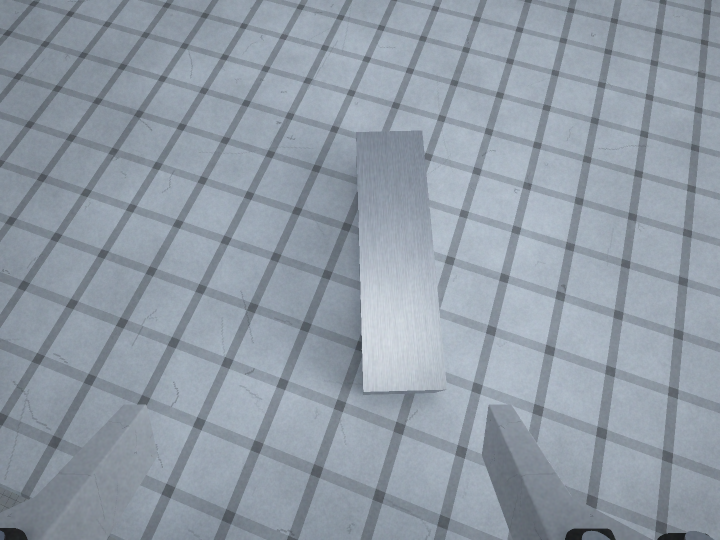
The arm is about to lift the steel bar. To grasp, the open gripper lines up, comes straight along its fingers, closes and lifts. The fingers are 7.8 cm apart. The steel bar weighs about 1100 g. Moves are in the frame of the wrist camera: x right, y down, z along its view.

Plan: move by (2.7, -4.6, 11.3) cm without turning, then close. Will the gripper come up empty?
No.

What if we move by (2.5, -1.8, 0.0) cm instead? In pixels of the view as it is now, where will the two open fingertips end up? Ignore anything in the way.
(259, 354) and (591, 354)

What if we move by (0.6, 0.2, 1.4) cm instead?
(201, 417) and (489, 417)
